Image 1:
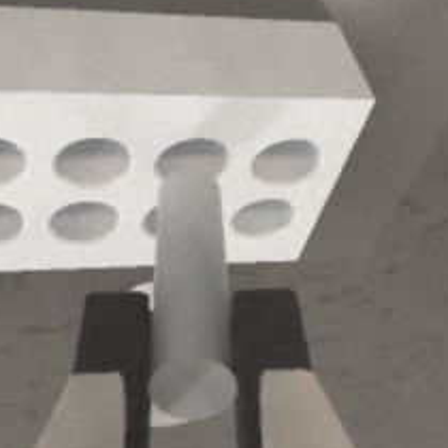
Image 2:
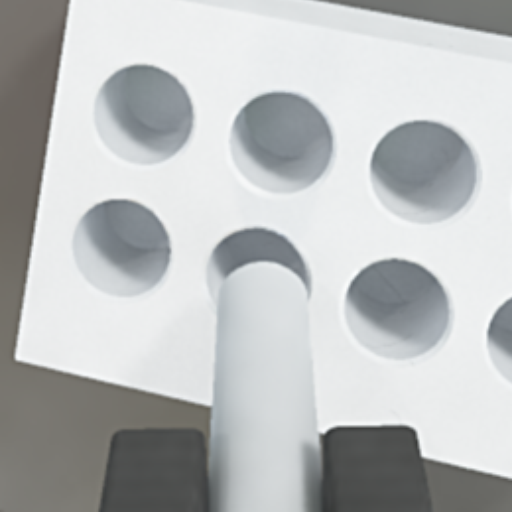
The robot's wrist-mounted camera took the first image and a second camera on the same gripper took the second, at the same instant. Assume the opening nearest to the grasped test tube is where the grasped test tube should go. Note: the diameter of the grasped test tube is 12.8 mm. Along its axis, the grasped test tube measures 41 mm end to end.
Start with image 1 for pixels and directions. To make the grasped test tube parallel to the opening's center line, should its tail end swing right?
yes
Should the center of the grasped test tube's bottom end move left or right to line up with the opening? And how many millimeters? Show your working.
Tip at (189, 191), opening at (193, 164)
Gap along the axis ≈ 5.9 mm
Pushed straight in, it lands at (185, 167)
Its miss has a component of 8.1 px left
Scale that way ≈ 4.68 px/mm
Offset = 8.1 / 4.68 = 1.7 mm
=> 1.7 mm right
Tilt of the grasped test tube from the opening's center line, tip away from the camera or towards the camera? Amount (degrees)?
16 deg away
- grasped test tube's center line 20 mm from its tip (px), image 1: (190, 271)
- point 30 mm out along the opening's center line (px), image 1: (217, 309)
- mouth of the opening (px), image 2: (255, 280)
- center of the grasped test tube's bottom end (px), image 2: (262, 295)
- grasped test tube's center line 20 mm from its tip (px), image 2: (264, 411)
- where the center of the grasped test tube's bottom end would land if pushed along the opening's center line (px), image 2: (266, 276)
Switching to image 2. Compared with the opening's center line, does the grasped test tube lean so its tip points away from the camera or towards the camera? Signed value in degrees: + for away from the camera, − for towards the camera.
-13
